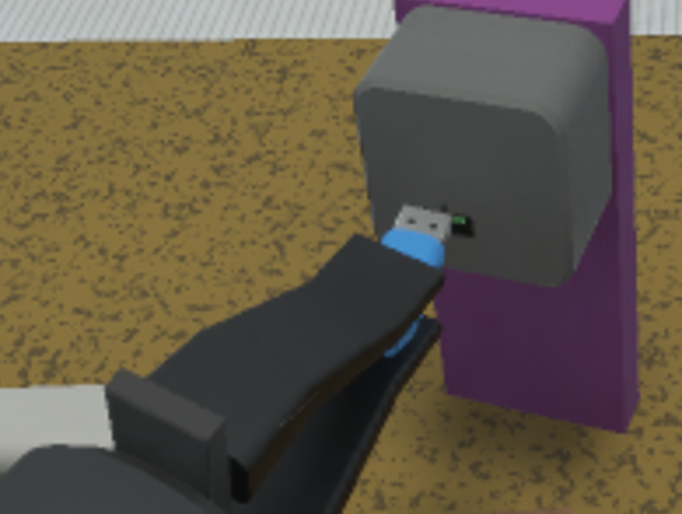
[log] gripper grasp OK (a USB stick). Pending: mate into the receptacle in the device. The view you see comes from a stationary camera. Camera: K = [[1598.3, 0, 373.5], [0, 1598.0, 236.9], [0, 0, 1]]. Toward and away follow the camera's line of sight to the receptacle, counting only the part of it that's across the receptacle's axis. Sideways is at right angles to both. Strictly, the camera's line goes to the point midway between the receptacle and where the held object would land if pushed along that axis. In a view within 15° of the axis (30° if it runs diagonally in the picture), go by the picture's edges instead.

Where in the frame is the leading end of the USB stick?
(427, 216)
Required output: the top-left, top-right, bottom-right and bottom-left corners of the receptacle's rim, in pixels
(420, 210), (470, 219), (471, 235), (423, 226)
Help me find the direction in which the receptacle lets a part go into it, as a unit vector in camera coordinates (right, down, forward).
[0.39, -0.64, 0.66]
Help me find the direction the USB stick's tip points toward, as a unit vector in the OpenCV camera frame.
[0.28, -0.59, 0.75]
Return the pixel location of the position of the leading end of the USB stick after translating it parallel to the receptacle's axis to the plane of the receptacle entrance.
(441, 194)
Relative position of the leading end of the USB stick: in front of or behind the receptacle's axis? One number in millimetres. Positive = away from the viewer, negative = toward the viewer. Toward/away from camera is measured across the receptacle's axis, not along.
-7.7
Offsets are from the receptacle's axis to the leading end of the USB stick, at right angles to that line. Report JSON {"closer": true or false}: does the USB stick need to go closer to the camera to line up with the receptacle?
{"closer": false}
